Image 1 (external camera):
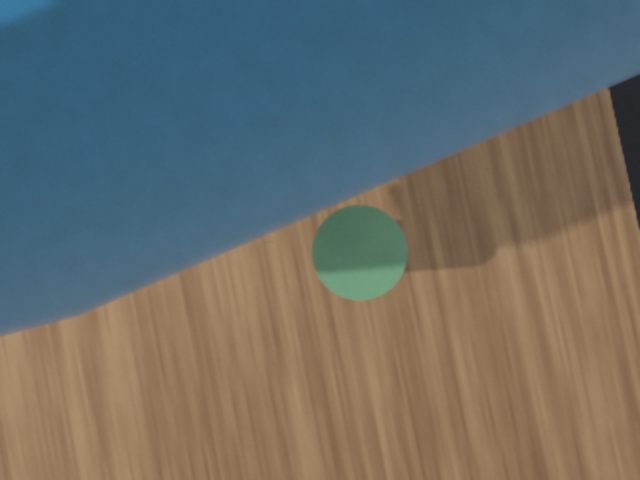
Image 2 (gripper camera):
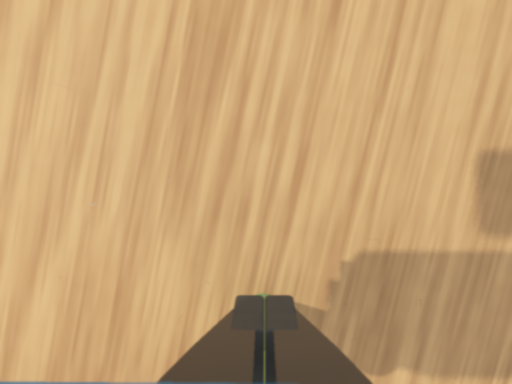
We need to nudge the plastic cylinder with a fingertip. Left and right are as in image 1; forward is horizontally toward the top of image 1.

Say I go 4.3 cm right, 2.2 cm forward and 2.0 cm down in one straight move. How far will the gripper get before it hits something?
All the way
